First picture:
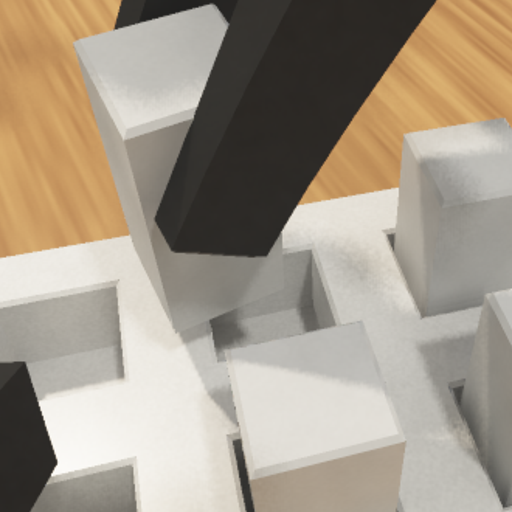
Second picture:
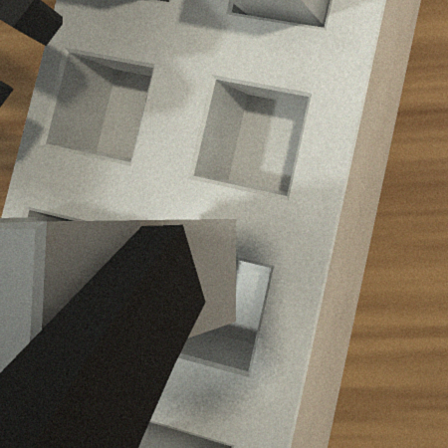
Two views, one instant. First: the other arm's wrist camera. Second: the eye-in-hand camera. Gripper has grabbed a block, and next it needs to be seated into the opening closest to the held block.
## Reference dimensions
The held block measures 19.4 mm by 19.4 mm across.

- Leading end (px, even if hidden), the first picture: [208, 270]
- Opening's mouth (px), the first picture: [267, 299]
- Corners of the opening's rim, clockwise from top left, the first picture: [199, 267], [311, 246], [339, 333], [216, 359]
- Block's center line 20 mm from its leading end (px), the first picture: [195, 194]
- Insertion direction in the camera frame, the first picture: [-0.02, 0.67, 0.74]
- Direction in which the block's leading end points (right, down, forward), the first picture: [-0.06, 0.59, 0.81]
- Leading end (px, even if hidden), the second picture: [194, 269]
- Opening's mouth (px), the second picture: [210, 308]
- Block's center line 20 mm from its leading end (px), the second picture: [121, 280]
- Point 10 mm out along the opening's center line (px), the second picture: [186, 316]
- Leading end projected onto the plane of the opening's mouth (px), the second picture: [219, 263]
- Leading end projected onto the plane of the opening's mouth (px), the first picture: [216, 310]
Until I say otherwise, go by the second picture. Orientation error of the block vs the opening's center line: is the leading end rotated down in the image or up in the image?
Down
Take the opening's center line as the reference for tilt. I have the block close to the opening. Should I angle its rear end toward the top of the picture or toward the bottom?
Bottom
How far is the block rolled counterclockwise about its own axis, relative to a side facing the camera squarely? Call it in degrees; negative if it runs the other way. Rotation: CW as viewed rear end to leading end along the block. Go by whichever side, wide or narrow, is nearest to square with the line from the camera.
-7.4
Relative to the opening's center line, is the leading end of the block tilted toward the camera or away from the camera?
Toward
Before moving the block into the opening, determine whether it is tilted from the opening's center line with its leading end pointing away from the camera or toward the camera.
Toward
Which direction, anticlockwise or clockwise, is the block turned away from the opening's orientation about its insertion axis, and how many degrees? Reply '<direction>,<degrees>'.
anticlockwise,13.7
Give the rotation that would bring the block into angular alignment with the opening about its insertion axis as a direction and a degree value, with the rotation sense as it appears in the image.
clockwise 13.7 deg
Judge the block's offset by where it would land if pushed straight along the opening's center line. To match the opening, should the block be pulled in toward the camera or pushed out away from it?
Pushed out
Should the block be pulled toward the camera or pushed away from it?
pushed
